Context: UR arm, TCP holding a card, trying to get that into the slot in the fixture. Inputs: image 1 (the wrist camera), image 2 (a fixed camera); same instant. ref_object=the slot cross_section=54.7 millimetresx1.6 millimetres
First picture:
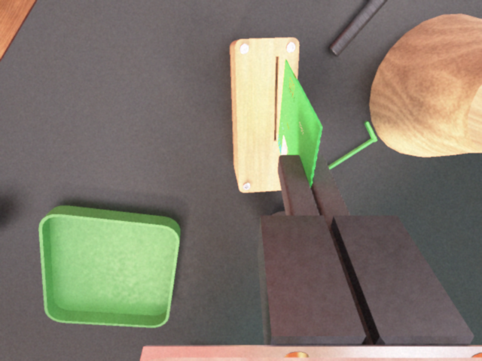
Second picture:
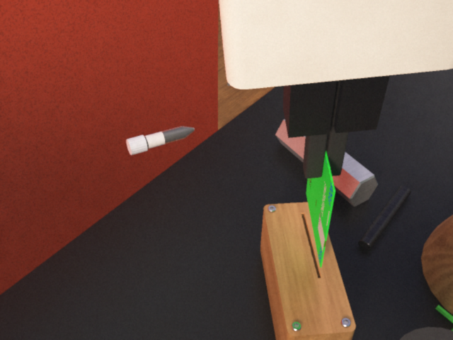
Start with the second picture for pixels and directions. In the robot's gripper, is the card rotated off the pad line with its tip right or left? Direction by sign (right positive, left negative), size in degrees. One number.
0
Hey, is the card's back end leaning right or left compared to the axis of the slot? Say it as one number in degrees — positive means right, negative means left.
-1
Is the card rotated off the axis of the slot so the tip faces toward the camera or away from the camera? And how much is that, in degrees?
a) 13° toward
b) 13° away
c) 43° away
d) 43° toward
b
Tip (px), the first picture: (281, 104)
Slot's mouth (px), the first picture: (276, 100)
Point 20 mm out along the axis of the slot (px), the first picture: (283, 106)
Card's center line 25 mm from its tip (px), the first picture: (287, 121)
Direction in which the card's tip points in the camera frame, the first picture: [0.00, -0.58, 0.81]
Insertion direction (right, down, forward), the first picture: [-0.09, -0.39, 0.92]
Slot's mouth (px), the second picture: (310, 243)
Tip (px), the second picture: (313, 228)
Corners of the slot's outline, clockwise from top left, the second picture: (301, 214), (304, 214), (320, 276), (318, 276)
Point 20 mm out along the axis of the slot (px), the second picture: (314, 222)
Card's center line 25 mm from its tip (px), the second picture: (316, 208)
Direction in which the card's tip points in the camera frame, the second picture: [0.05, 0.57, 0.82]
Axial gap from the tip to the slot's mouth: 14 mm
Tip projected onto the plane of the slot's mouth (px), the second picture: (310, 243)
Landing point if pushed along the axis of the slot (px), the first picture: (276, 100)
